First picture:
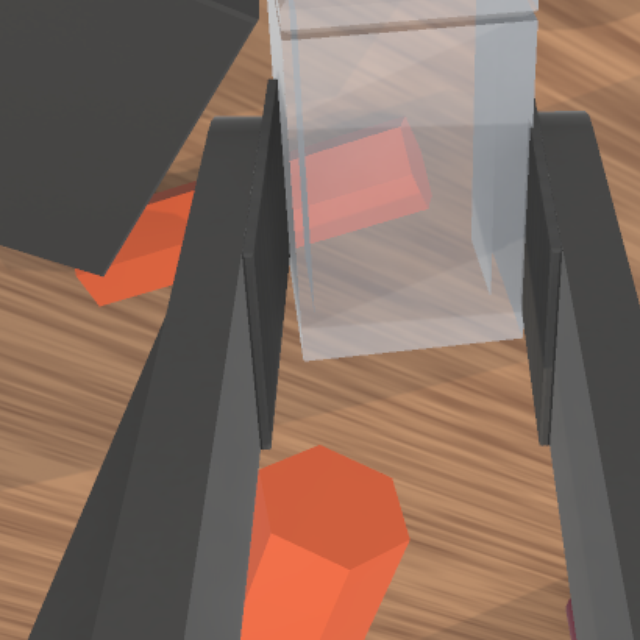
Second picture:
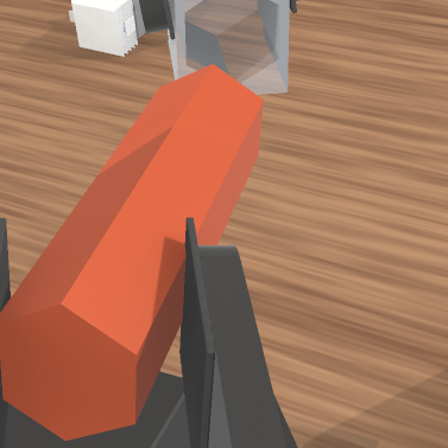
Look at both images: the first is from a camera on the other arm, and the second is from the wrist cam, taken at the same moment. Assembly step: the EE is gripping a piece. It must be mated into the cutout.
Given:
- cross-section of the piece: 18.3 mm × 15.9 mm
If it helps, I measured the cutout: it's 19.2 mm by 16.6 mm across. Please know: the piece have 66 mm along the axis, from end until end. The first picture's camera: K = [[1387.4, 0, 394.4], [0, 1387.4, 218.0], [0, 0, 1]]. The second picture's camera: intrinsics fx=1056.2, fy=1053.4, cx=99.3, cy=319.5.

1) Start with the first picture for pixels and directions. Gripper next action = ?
Tilt the piece's rear end 19° right, pivoting on its leading end. Twist it 4° counterclockwise, as seen from its rear end. Shift the piece 7.2 mm right and 1.8 mm toward the camera. Then slide it straight in.
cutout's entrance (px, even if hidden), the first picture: (395, 275)
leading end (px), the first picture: (334, 504)
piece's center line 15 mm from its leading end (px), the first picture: (297, 593)
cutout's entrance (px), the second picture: (232, 36)
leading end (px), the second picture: (209, 121)
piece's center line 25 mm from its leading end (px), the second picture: (166, 196)
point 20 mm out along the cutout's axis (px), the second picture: (245, 74)
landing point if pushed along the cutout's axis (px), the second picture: (193, 52)
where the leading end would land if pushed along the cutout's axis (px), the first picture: (320, 267)
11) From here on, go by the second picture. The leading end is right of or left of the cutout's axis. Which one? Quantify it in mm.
left, 7.4 mm
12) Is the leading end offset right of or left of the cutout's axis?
left
